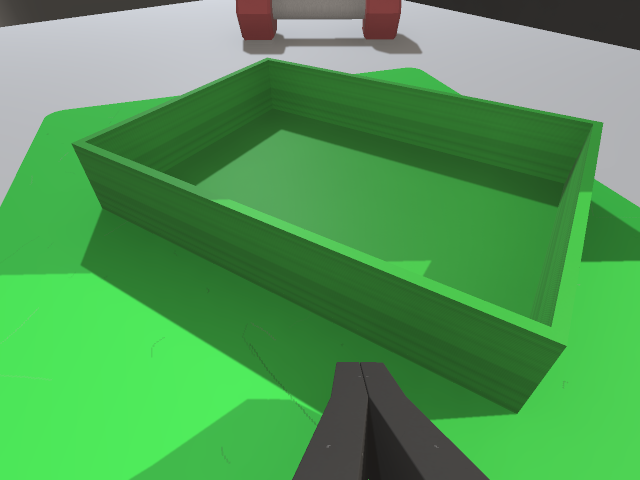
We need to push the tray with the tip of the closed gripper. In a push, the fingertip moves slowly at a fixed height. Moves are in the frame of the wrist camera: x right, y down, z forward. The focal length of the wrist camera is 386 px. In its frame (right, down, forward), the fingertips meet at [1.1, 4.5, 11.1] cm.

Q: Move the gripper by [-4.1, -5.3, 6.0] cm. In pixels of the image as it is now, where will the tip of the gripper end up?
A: [252, 222]

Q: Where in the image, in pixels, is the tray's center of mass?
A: [343, 179]

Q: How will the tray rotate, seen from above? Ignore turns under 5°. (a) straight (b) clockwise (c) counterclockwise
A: b
